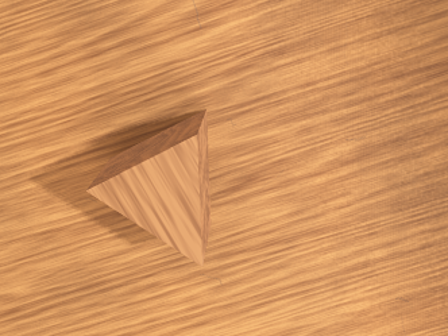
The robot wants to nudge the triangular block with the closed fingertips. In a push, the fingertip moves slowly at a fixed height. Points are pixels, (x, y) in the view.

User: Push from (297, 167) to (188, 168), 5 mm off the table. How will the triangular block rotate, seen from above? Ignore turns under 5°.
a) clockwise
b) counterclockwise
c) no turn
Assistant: c
